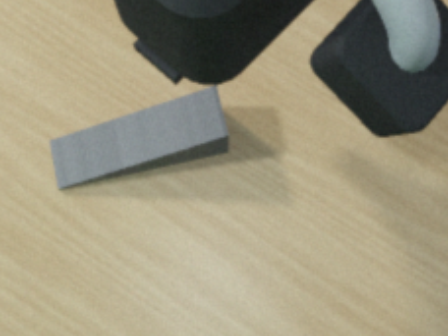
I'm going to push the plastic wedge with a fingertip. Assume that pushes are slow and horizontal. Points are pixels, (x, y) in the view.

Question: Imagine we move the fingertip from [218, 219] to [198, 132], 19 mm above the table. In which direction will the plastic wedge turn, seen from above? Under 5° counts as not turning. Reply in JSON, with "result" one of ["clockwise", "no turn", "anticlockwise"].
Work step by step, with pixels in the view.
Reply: In the view, it goes mostly up.
The center of mass is at [160, 136]. Projected to the push's height, it's at [158, 131].
The push's line passes right of the center of mass.
Pushing up, right of the center of mass, turns it counterclockwise.
Answer: {"result": "anticlockwise"}
